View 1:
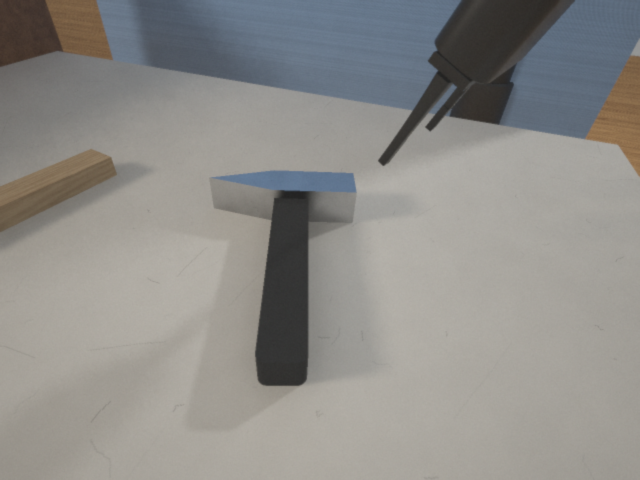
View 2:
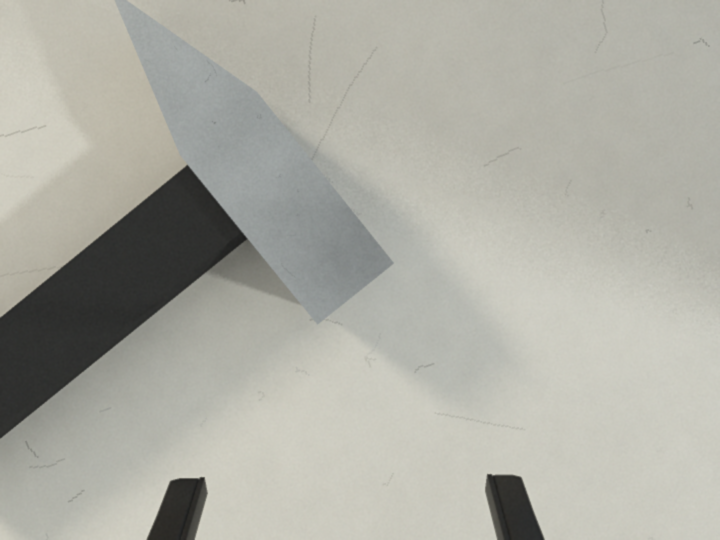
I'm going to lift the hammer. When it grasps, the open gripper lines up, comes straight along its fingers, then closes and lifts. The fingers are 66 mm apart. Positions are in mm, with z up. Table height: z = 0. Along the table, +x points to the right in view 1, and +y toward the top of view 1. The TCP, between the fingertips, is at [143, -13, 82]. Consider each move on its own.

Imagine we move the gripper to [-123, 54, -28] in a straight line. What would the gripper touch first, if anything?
The table

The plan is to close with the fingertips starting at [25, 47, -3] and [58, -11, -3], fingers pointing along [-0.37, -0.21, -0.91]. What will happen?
A finger hits the hammer on the way in.
